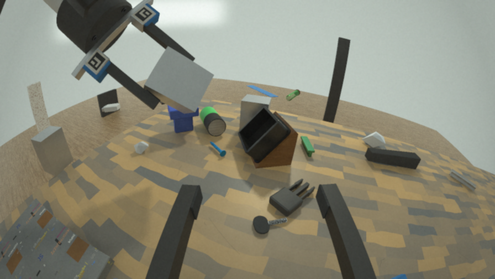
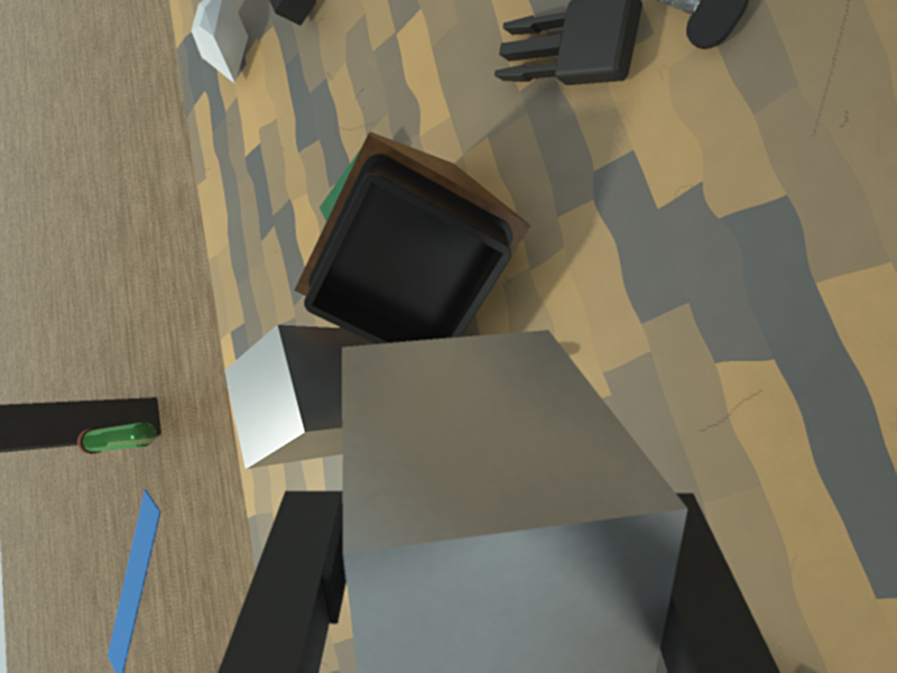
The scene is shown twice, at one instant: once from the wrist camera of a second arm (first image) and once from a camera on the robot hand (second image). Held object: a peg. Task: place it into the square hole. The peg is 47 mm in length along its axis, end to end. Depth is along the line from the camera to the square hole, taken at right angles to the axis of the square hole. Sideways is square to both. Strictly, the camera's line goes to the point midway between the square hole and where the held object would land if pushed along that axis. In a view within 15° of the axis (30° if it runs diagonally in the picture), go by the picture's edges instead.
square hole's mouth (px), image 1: (255, 127)
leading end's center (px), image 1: (197, 95)
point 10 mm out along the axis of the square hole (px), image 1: (249, 122)
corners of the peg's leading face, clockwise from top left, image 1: (200, 82), (214, 74), (195, 112), (184, 113)
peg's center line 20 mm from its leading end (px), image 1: (179, 84)
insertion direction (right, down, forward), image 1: [0.68, 0.54, 0.49]
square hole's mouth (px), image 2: (405, 280)
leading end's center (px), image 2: (449, 426)
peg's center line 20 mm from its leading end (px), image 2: (470, 496)
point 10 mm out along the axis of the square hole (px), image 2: (402, 293)
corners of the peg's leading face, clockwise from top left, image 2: (341, 347), (548, 329), (538, 492), (358, 514)
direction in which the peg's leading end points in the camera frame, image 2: [-0.16, -0.41, 0.90]
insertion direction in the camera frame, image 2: [0.01, -0.44, 0.90]
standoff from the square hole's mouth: 70.2 mm
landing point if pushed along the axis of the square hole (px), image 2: (449, 286)
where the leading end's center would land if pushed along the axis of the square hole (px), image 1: (248, 137)

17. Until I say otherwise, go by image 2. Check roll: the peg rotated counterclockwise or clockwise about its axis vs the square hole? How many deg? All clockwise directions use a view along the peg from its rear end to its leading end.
30 degrees counterclockwise

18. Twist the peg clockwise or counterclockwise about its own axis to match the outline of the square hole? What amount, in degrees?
30 degrees clockwise

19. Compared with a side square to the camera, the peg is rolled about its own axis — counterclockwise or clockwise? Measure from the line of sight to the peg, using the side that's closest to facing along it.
clockwise

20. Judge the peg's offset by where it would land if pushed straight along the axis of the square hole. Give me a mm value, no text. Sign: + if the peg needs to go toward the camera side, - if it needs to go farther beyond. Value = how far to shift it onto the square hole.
0.7

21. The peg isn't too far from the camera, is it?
Yes, it is.

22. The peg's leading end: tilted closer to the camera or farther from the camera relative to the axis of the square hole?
farther

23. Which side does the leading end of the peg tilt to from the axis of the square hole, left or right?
left

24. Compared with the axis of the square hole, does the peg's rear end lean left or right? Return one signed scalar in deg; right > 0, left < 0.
9
